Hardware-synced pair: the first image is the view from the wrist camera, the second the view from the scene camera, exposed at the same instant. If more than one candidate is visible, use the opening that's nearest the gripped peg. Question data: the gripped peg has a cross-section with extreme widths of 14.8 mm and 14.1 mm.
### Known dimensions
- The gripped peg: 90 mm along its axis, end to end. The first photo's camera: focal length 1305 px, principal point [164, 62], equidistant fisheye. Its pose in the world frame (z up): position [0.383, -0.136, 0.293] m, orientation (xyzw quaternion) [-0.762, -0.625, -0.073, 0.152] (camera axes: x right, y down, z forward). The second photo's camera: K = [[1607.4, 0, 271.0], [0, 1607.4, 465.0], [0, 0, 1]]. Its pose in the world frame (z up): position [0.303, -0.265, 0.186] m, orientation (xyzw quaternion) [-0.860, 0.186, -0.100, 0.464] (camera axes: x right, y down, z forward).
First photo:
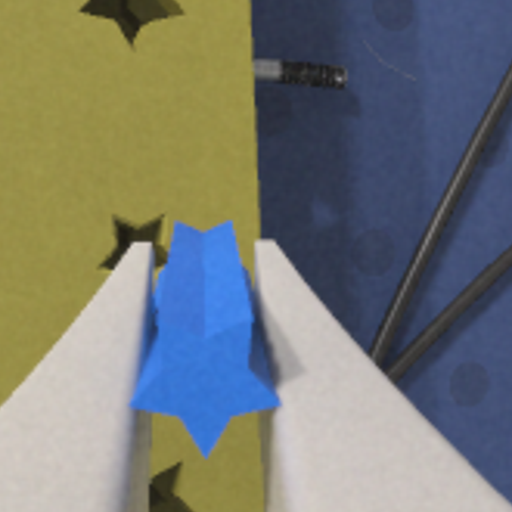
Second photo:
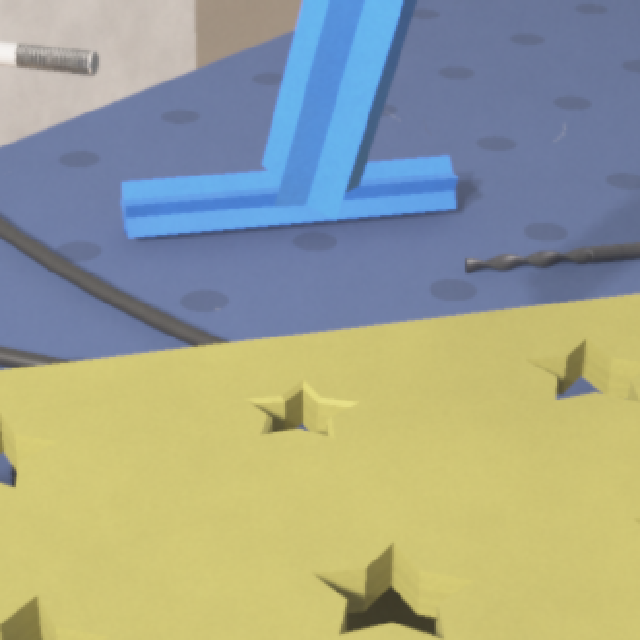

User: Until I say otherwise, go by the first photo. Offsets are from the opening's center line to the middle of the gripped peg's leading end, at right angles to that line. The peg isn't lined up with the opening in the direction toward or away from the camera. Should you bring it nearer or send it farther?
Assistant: Farther

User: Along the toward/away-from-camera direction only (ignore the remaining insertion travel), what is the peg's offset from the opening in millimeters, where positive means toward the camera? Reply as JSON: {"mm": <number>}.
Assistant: {"mm": 0.9}

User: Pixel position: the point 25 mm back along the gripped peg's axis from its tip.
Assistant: [204, 280]

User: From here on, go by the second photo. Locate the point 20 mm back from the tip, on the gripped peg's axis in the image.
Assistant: [340, 76]

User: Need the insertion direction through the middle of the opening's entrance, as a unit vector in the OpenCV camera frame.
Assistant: [0.00, 0.84, 0.55]

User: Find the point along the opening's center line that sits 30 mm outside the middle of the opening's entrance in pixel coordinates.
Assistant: [301, 240]

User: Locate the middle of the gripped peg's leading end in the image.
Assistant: [309, 185]

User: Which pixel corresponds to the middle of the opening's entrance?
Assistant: [300, 410]

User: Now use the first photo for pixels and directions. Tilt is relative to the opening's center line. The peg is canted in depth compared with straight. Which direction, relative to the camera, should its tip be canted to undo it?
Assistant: Toward the camera

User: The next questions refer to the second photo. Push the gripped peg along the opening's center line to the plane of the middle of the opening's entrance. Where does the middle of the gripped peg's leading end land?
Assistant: [306, 412]

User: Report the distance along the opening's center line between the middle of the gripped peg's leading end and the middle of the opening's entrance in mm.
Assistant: 39.0 mm

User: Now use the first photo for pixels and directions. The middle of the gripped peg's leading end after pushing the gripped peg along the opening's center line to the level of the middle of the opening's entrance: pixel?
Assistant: [136, 257]

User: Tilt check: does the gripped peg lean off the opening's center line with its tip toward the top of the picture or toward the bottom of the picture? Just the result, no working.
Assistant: up

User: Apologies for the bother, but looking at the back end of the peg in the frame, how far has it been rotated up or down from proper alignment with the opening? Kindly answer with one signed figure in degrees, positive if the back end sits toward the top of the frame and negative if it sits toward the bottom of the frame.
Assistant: -7.5°

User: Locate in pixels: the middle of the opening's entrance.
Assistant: [141, 253]

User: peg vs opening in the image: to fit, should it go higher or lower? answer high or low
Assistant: high

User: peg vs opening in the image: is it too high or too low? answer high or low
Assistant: low

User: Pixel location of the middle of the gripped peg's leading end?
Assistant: [203, 258]

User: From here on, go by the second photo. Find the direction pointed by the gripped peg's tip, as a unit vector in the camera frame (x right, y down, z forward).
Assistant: [-0.19, 0.62, 0.76]

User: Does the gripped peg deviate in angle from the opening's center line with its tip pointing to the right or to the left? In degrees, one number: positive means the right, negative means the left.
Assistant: -11.6

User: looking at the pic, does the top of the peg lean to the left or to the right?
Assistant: right

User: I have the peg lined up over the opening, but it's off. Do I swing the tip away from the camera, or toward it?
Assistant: Toward the camera.

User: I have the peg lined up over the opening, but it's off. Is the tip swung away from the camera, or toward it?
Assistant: Away from the camera.
